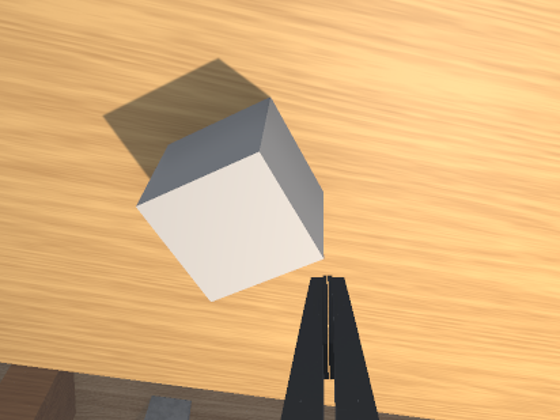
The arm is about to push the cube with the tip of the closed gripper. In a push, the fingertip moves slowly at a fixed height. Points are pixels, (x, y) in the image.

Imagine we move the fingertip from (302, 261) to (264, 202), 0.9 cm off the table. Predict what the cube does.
It slides along with almost no turn.
